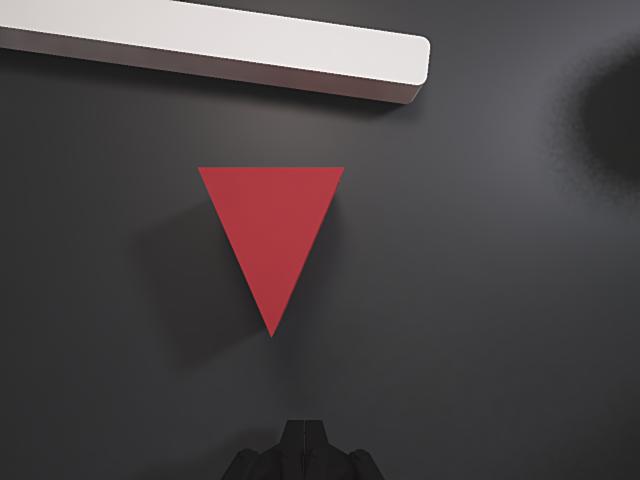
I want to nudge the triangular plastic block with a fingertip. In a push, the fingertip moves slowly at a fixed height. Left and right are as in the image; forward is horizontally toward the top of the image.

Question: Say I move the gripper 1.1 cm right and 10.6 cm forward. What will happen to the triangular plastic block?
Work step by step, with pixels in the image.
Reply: The push goes from (304, 439) to (329, 194).
In the image, it goes mostly up.
The center of mass is at (276, 229).
The push's line passes right of the center of mass.
Pushing up, right of the center of mass, turns it counterclockwise.
Answer: It slides, and turns counterclockwise by about 20° (seen from above).

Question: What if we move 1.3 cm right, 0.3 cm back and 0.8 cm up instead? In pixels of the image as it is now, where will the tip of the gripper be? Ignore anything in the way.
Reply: (335, 455)

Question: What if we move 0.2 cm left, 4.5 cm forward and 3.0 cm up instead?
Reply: (298, 347)
